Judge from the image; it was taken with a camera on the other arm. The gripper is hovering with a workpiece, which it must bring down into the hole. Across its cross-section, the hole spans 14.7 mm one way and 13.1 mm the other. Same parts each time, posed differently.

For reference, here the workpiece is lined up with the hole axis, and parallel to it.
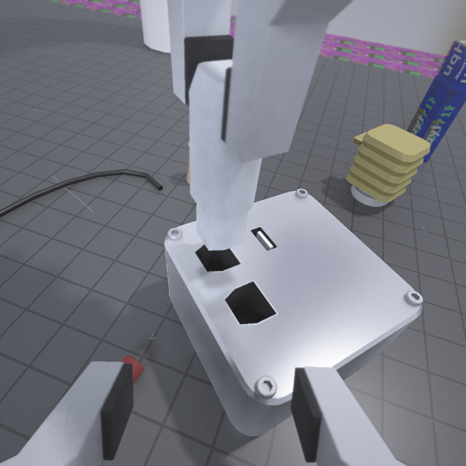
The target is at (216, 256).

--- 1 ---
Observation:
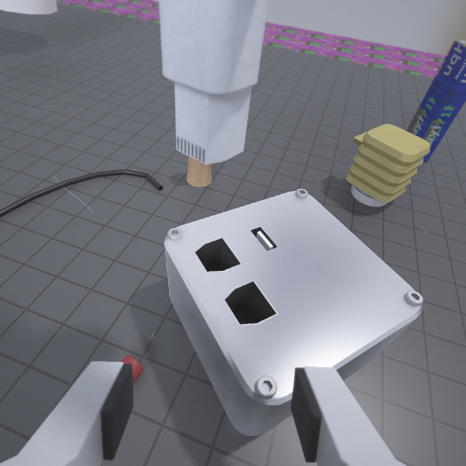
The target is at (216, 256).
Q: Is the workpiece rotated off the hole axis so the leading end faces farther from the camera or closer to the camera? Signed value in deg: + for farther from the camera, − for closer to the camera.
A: -4
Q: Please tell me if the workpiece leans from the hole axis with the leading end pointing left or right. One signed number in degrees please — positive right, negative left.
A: 0
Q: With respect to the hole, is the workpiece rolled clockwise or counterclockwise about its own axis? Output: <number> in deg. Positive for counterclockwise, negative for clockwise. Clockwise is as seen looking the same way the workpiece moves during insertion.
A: 22
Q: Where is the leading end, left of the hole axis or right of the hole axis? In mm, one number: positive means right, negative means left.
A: -4.8
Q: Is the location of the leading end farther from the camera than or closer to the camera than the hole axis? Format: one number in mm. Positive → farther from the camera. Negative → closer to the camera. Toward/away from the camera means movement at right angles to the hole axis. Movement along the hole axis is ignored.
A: -4.8
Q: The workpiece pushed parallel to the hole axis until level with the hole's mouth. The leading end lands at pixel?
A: (203, 265)

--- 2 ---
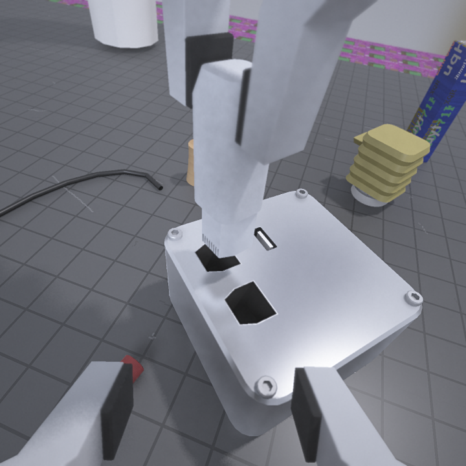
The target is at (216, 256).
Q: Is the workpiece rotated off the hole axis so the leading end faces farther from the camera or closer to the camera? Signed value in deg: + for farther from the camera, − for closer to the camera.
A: -2
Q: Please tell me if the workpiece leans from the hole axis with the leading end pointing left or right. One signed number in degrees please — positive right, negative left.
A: 1
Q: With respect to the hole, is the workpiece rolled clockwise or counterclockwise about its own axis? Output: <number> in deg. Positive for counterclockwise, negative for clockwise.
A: 9
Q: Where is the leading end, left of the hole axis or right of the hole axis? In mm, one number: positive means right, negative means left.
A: 2.6
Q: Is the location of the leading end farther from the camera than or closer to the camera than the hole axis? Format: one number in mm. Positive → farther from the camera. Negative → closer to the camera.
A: -3.7
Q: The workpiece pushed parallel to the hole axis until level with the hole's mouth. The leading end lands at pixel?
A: (222, 264)

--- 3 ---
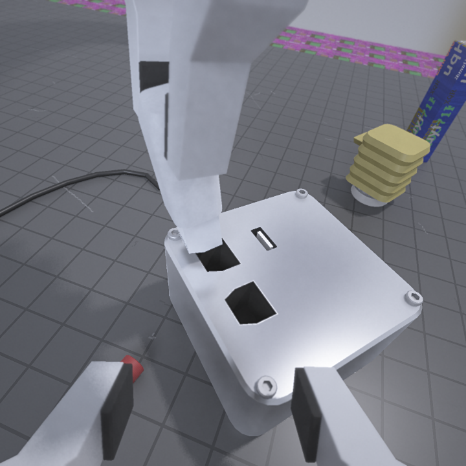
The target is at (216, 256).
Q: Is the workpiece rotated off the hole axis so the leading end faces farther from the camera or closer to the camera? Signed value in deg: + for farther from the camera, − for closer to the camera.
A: 4
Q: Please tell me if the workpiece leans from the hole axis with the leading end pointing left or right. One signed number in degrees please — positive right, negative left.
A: 8
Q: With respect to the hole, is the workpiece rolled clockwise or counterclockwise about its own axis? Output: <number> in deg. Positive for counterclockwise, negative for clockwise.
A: -3
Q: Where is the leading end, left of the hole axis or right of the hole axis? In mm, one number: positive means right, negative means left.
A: -6.7
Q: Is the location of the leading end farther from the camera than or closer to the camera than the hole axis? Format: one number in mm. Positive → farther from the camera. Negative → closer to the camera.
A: 4.4
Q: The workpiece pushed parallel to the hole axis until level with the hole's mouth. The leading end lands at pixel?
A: (199, 246)

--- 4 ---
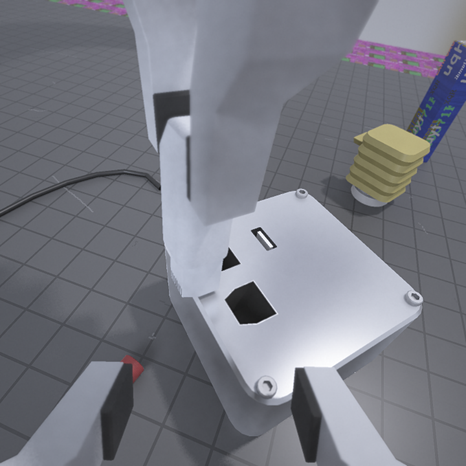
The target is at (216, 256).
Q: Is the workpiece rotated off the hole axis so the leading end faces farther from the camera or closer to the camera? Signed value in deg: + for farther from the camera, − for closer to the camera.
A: -4
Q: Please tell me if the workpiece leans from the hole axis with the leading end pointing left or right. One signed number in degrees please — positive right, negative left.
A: -2
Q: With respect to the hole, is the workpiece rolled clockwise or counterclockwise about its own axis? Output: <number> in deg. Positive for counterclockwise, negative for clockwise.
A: 0
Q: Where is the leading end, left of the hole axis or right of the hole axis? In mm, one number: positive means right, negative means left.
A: -7.9
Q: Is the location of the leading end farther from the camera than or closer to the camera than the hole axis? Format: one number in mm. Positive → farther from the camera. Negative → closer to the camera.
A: -13.2
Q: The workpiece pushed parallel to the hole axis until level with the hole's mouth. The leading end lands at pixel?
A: (193, 284)
